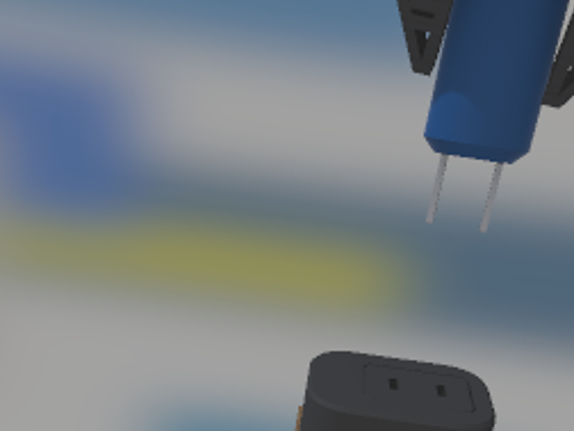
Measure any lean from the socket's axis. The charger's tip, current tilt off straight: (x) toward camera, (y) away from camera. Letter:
x
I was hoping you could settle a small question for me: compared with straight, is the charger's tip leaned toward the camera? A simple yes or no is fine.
Yes
